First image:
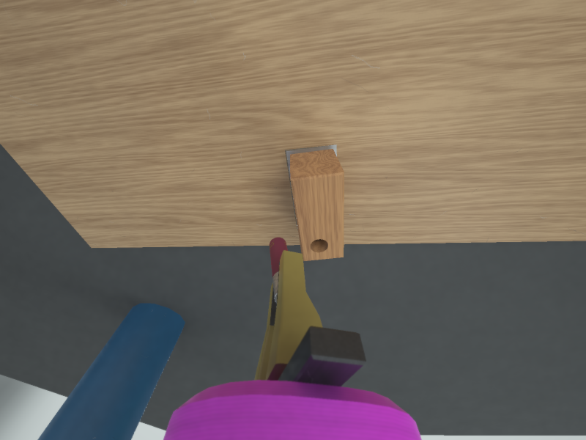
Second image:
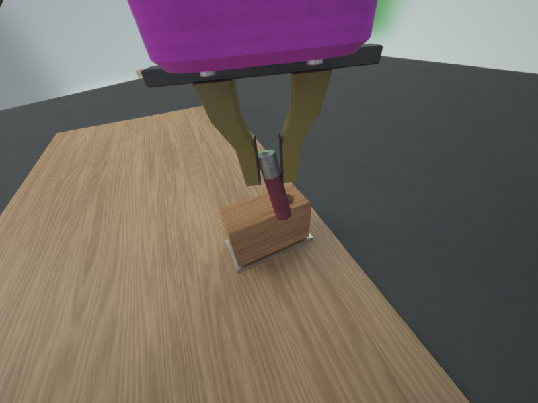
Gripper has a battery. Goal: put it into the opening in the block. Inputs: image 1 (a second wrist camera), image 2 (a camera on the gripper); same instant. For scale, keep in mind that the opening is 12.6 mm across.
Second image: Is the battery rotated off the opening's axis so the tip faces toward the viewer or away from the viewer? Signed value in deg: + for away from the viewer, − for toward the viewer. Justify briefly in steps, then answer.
If it were straight, the battery would be seen about 46° from end-on
It's seen about 51° from end-on
Its back end leans 51 - 46 = 5° away from the viewer, so its tip points toward the viewer
So: -5

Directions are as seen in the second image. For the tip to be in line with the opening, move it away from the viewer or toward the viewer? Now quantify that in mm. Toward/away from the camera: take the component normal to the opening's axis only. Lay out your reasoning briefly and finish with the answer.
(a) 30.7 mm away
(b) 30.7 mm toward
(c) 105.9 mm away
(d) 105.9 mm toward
The second image: tip at [283, 215], opening at [286, 199]
The first image: tip at [277, 244], opening at [319, 246]
Let g be the gap along the axis, d the offset away from the second image's camera, and s the offset to the right in the second image
s ≈ -2.5 mm
In the second image it looks -10.6 mm out along the axis: 0.77 g + 0.64 d + 0.01 s = -10.6
In the first image it looks -25.1 mm across the axis (right is positive): 0.86 d - 0.51 s = -25.1
Solving: g = 11.8 mm, d = -30.7 mm
So: a

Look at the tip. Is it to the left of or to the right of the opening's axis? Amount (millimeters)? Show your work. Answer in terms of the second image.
Tip at [283, 215], opening at [286, 199]
Gap along the axis ≈ 11.7 mm
Pushed straight in, it lands at [284, 227]
Its miss has a component of 3.4 px to the left
Scale that way ≈ 1.34 px/mm
Offset = 3.4 / 1.34 = 2.5 mm
So: Left, 2.5 mm

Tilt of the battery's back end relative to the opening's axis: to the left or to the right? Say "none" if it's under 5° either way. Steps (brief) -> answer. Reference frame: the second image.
Tip at [283, 215]
30 mm back along its center line: [272, 176]
If it were straight, that would be at [282, 177]
The difference has a component of 10.1 px to the left
At about 1.77 px/mm, that's 10.1 / 1.77 = 5.7 mm
Its back end leans asin(5.7 / 30) = 11° that way, so its tip points to the right
So: Left

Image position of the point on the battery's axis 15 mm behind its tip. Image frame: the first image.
[280, 258]

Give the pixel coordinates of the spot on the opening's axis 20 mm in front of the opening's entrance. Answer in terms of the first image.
[322, 267]

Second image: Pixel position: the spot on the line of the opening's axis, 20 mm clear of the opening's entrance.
[286, 178]

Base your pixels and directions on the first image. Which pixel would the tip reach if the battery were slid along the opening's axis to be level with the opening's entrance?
[278, 232]

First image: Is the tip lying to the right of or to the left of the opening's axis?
Left

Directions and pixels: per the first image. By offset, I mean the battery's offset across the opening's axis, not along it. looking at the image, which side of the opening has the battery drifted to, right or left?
left

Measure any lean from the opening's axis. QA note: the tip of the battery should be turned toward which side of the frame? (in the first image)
Right

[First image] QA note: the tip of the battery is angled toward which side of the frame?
Left
